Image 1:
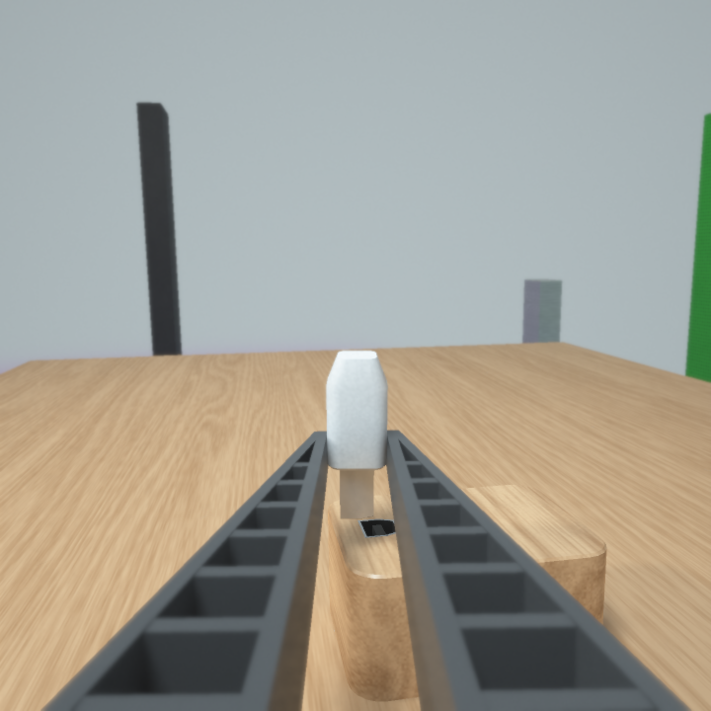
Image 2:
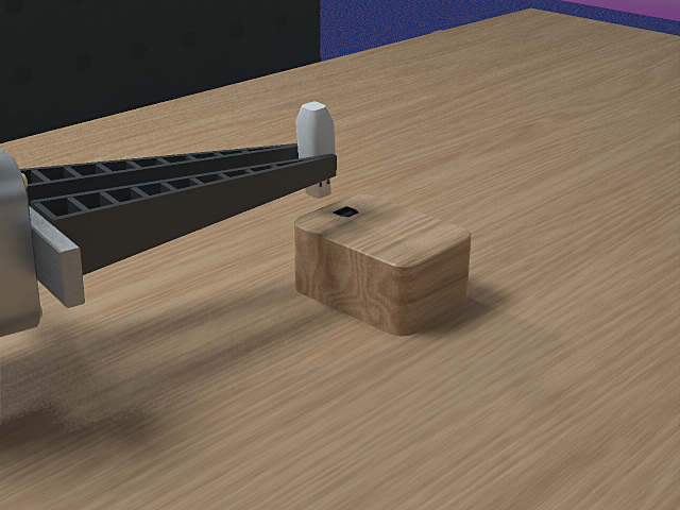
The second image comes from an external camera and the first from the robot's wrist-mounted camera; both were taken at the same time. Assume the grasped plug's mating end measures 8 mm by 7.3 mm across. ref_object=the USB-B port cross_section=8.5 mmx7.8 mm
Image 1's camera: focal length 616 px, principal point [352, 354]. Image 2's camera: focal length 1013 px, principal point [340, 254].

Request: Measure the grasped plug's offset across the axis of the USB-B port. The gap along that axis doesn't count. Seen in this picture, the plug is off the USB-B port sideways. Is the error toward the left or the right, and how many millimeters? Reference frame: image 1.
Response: Toward the left, 5 mm

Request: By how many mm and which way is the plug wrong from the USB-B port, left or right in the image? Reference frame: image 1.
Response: 5 mm left

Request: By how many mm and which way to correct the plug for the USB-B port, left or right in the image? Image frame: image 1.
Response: 5 mm right

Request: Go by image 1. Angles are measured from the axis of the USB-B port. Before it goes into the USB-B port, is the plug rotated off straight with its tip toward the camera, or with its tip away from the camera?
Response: It's rotated with its tip away from the camera.

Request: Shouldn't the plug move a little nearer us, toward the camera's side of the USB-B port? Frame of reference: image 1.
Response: No

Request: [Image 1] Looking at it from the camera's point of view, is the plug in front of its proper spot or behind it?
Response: front

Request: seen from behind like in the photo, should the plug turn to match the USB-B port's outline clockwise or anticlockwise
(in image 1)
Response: anticlockwise

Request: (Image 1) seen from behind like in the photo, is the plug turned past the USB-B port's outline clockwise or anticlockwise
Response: clockwise

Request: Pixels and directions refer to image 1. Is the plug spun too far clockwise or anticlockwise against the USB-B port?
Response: clockwise
